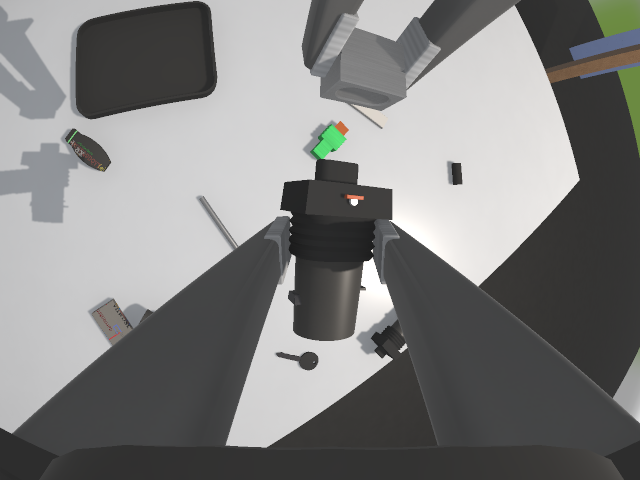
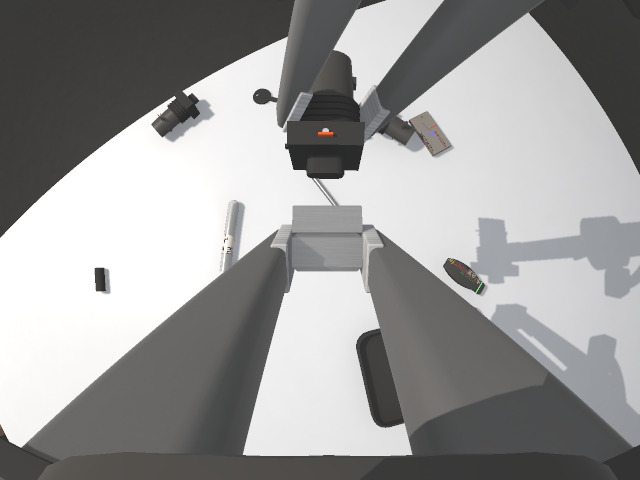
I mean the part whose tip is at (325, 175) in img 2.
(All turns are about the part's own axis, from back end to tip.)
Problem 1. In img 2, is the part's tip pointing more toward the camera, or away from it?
Toward
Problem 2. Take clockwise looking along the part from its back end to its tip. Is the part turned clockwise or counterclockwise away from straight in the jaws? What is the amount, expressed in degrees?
Clockwise, 25°
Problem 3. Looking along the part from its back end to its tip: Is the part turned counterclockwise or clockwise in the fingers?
Clockwise
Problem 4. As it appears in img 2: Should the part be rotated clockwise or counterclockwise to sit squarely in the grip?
Clockwise
